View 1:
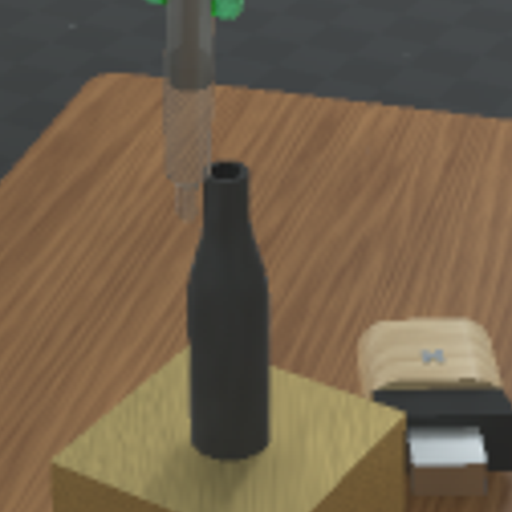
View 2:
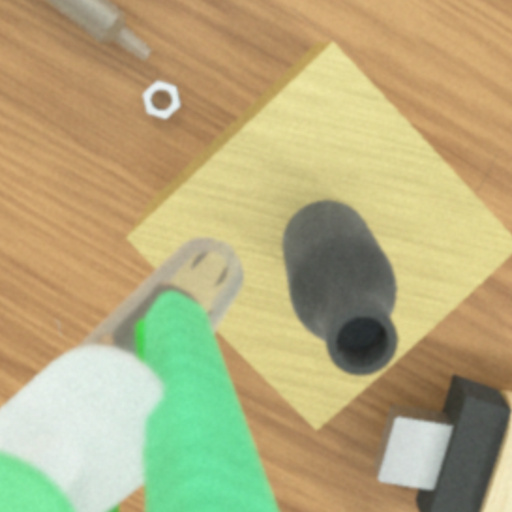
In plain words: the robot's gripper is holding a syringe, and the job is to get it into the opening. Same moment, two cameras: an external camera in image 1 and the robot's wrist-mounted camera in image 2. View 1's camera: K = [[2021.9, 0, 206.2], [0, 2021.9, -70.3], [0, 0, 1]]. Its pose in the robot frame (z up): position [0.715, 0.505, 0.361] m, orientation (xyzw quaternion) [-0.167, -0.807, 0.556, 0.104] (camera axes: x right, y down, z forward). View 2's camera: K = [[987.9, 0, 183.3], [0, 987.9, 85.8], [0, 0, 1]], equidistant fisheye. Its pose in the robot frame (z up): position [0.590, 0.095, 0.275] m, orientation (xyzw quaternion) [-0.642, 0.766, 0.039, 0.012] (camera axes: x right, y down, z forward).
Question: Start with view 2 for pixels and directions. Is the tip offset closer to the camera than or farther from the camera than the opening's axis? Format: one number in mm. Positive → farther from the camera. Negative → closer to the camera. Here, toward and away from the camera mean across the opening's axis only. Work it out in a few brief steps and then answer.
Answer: View 2: tip at [221, 254], opening at [362, 342]
View 1: tip at [186, 216], opening at [226, 171]
Let g be the gap along the axis, d the offset away from view 2's camera, and s the offset to the right in view 2
s ≈ -20.1 mm
In view 2 it looks -20.6 mm out along the axis: 0.32 g + 0.93 d + 0.18 s = -20.6
In view 1 it looks -10.7 mm out along the axis: 0.88 g + 0.18 d + 0.43 s = -10.7
Solving: g = 1.5 mm, d = -18.8 mm
=> -18.8
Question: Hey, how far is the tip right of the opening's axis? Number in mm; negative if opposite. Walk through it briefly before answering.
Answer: Tip at [221, 254], opening at [362, 342]
Gap along the axis ≈ 1.5 mm
Pushed straight in, it lands at [221, 252]
Its miss has a component of 125.4 px left
Scale that way ≈ 6.23 px/mm
Offset = 125.4 / 6.23 = 20.1 mm
=> -20.1
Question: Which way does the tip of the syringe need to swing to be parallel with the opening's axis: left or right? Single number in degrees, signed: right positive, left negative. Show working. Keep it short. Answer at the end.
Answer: Tip at [221, 254]
50 mm back along its center line: [143, 351]
If it were straight, that would be at [207, 351]
The difference has a component of 63.2 px left
At about 9.11 px/mm, that's 63.2 / 9.11 = 6.9 mm
Its tail end leans asin(6.9 / 50) = 8° that way, so its tip points right
=> -8
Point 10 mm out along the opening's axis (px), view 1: [225, 135]
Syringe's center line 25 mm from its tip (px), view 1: [188, 130]
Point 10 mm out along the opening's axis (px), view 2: [369, 361]
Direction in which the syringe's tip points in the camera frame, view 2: [0.21, -0.05, 0.98]
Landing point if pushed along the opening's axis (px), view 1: [187, 221]
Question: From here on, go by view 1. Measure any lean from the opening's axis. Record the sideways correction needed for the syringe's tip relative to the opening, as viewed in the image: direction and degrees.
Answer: Right, 2°
